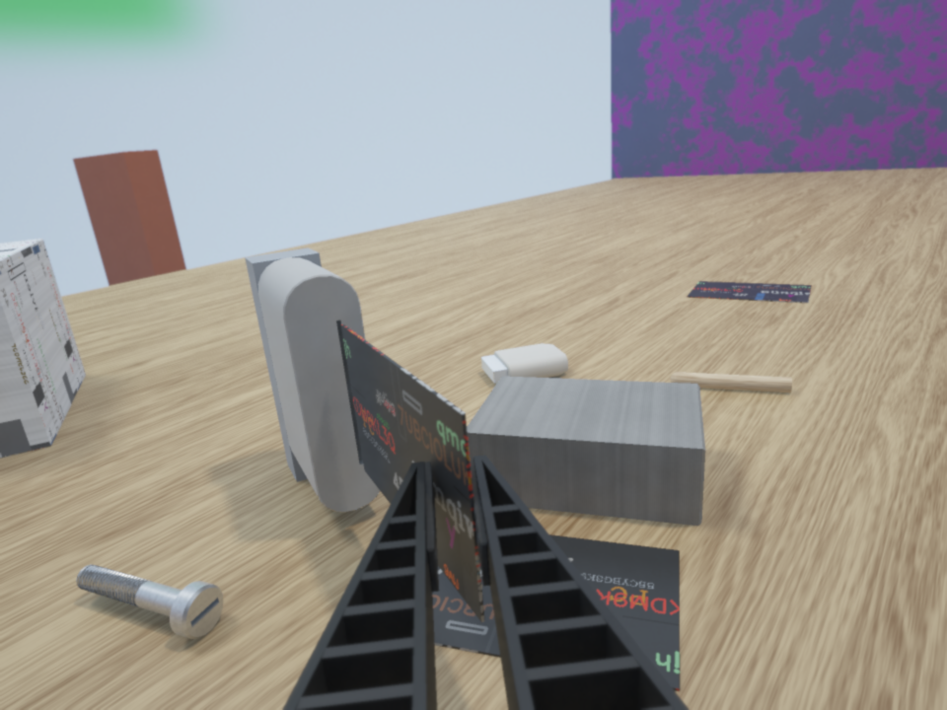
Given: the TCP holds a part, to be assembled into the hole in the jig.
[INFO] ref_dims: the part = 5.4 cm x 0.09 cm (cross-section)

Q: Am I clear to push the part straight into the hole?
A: Yes. It's lined up and straight, so push it straight in.
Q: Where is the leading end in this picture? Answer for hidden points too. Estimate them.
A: (354,400)
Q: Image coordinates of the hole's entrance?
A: (350,395)
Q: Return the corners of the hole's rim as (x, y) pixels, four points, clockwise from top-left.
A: (336,322), (341,321), (363,462), (359,464)
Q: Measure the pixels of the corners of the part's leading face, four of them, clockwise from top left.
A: (341,328), (344,328), (366,466), (363,466)
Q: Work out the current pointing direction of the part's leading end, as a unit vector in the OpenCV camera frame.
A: [-0.47, -0.26, 0.84]
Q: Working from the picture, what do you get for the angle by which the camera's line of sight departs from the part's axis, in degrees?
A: 26
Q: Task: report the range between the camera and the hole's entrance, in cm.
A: 21.4 cm
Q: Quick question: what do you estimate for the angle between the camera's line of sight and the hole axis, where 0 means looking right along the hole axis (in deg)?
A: 26
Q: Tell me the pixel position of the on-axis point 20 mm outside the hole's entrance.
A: (369,415)
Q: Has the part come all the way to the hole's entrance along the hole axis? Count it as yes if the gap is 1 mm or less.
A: No
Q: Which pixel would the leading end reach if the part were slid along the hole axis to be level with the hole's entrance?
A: (350,395)
